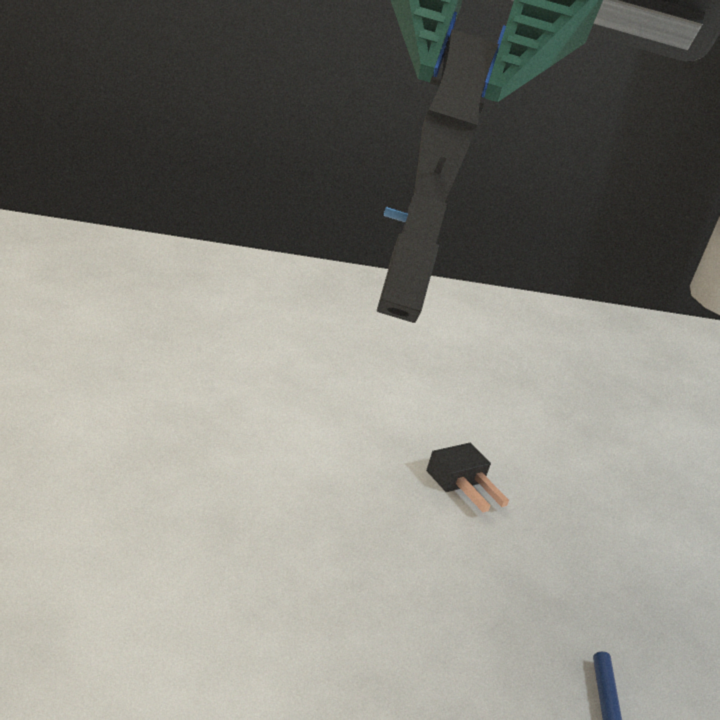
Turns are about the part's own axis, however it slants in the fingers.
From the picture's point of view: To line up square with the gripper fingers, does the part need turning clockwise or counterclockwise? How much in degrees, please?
4.9° counterclockwise
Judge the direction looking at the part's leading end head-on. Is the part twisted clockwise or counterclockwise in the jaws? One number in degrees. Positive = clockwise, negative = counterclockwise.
4.9
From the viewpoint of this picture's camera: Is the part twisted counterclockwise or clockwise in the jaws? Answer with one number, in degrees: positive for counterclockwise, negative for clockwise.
-4.9
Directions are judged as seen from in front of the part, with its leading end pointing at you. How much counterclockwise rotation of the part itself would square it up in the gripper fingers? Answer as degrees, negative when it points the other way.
4.9
